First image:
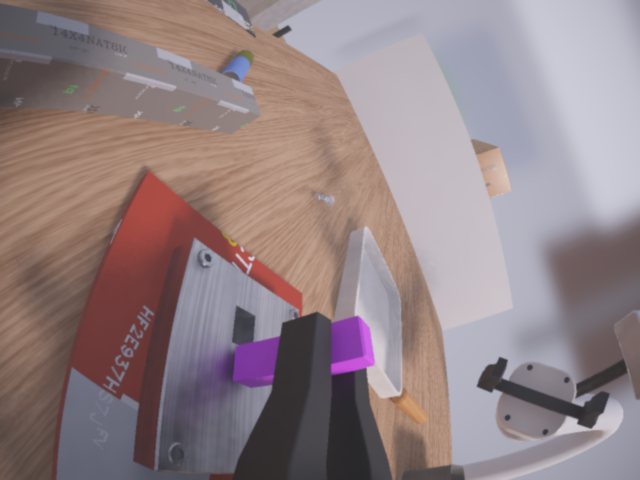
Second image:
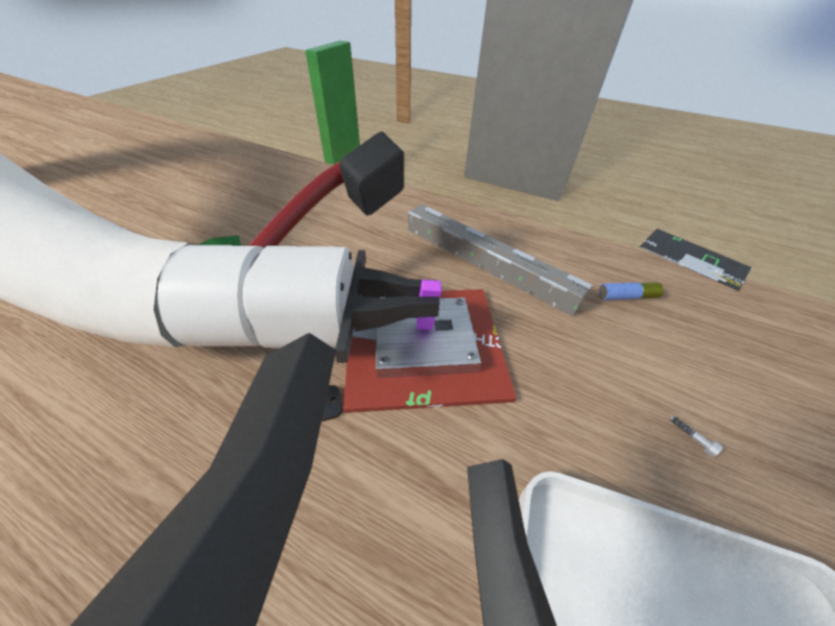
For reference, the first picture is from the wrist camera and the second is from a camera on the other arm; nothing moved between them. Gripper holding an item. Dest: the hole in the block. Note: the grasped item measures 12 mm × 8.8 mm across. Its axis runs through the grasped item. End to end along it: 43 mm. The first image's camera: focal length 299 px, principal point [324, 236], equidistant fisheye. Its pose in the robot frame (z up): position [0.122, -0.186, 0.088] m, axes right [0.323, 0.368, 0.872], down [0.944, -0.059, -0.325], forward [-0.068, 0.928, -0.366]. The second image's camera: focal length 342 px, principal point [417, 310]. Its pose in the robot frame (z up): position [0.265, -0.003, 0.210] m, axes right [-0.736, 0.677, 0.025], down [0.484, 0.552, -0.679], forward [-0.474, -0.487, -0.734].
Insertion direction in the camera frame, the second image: [-0.03, 0.68, 0.73]
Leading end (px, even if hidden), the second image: [424, 324]

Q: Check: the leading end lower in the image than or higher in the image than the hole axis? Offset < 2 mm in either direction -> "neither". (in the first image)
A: Lower

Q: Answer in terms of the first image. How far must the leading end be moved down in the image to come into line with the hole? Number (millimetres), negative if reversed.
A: -13.0
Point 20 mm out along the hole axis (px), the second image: [445, 306]

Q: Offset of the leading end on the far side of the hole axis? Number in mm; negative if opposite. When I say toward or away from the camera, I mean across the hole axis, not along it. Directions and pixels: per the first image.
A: -5.9

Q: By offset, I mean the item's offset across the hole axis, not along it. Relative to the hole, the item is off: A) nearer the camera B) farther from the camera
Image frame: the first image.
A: A
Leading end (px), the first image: [241, 367]
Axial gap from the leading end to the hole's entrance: 0.8 mm
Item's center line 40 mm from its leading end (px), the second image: [431, 287]
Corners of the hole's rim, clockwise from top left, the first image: [236, 304], [255, 315], [252, 351], [231, 342]

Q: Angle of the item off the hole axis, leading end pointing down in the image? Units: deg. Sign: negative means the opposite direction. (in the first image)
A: 2
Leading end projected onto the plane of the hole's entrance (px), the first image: [239, 367]
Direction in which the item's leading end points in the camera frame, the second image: [-0.10, 0.63, 0.77]
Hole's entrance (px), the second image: [443, 325]

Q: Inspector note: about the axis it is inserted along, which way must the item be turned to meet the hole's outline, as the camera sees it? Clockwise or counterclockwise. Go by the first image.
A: counterclockwise
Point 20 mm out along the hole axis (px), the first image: [291, 317]
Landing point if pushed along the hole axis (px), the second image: [424, 325]
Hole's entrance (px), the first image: [244, 328]

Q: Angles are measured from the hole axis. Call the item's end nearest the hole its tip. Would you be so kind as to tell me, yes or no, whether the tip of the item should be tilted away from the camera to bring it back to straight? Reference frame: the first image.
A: Yes

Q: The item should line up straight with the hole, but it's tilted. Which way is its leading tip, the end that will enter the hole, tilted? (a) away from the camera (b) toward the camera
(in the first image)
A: b
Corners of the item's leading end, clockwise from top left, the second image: [416, 320], [431, 321], [431, 329], [417, 328]
